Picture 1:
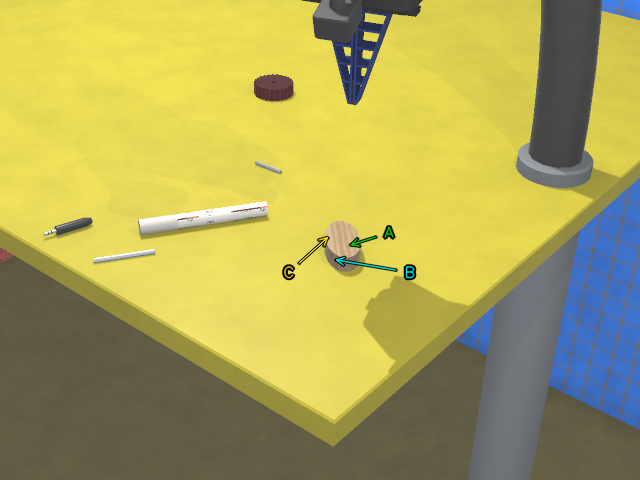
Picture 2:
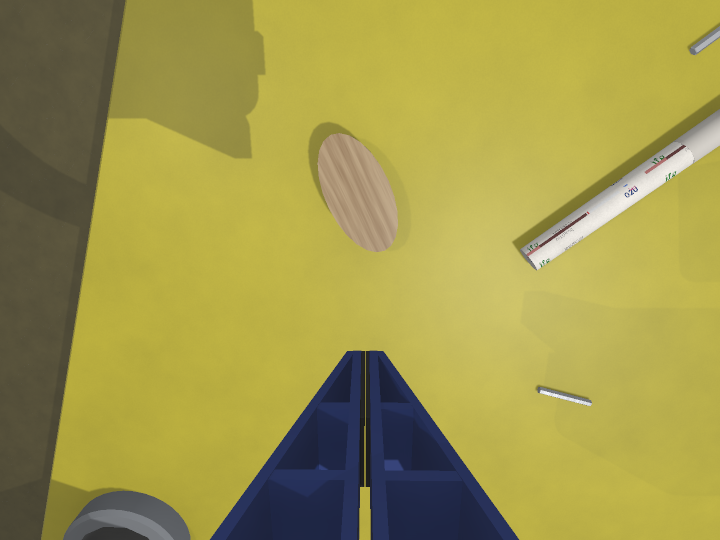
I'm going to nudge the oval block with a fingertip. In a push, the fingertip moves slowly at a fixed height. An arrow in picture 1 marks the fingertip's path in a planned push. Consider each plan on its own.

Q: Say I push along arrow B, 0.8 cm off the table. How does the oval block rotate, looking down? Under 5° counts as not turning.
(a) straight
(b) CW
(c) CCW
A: b

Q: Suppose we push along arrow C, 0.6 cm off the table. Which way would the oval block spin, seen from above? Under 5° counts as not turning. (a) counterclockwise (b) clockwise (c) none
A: b
